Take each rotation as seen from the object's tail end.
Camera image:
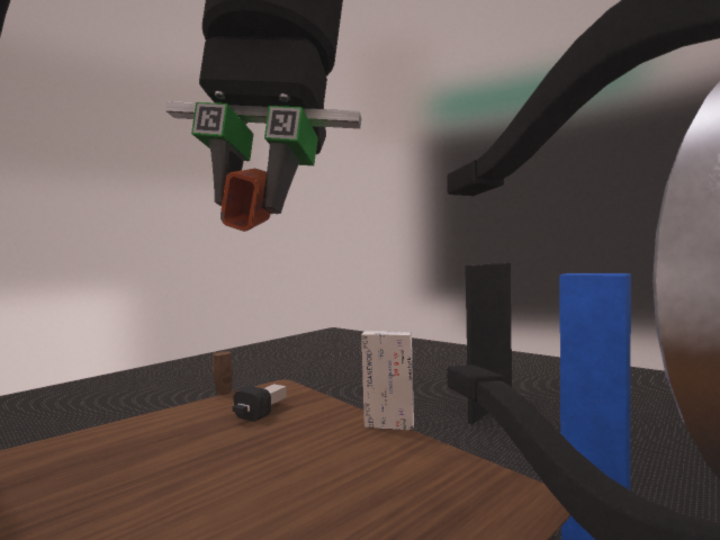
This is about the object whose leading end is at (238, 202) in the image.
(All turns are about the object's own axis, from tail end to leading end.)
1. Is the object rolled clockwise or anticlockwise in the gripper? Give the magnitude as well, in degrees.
13° anticlockwise
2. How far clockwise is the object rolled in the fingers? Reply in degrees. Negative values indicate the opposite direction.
-13
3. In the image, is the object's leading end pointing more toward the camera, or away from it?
toward
